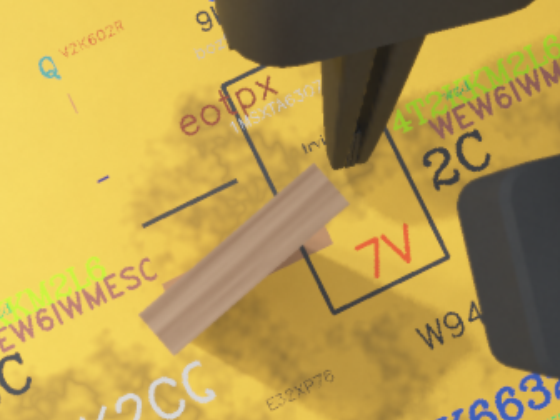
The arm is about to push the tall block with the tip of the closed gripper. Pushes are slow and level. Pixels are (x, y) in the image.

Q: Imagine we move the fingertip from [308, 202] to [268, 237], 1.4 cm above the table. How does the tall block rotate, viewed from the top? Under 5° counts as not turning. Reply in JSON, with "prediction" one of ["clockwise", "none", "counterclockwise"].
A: {"prediction": "none"}
